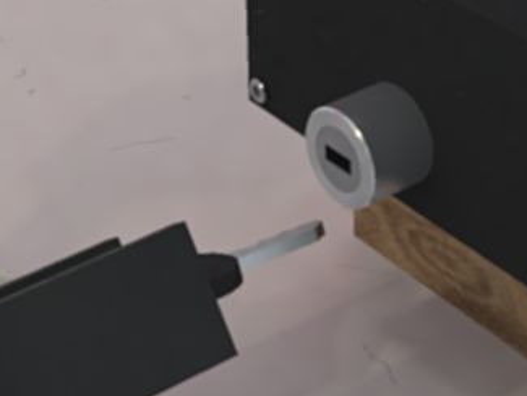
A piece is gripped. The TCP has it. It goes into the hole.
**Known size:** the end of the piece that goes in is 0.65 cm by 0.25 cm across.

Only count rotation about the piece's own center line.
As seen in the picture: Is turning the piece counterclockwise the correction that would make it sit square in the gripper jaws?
Yes
